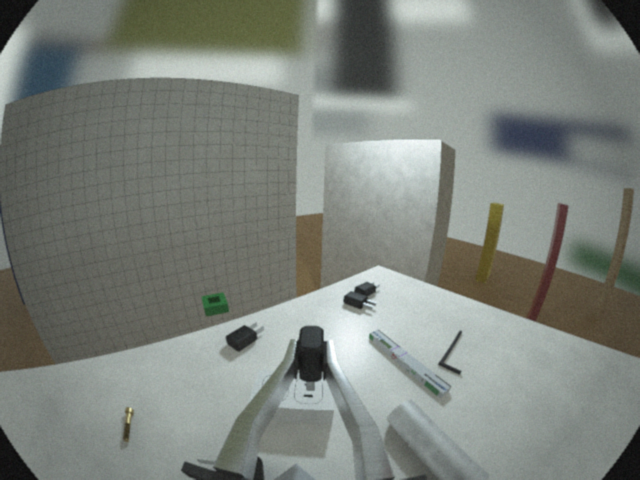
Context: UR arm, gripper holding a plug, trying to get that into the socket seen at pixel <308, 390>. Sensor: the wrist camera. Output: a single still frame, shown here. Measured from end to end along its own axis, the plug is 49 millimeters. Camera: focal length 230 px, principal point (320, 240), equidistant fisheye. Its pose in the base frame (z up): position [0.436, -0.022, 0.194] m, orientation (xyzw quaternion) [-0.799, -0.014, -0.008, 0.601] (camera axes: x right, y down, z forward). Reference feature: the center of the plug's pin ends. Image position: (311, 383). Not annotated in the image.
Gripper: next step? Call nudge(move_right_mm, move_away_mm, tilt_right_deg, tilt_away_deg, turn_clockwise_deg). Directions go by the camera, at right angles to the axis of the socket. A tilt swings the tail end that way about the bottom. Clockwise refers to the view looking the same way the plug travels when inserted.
nudge(-1.8, 11.9, 0, 0, 0)

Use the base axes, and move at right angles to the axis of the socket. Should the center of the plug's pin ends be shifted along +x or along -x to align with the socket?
-x

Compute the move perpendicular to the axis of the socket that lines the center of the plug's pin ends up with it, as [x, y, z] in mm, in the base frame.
[-2.3, 11.9, 0.0]

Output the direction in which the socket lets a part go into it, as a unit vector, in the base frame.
[0.00, 0.00, -1.00]

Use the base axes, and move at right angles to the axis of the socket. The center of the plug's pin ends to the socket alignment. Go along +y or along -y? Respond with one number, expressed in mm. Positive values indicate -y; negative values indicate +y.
-11.9

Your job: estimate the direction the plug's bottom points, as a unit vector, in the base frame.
[0.00, 0.00, -1.00]
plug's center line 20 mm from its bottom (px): (311, 366)
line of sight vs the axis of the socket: 36 degrees
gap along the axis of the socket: 24.6 mm
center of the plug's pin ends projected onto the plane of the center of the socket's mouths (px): (310, 401)
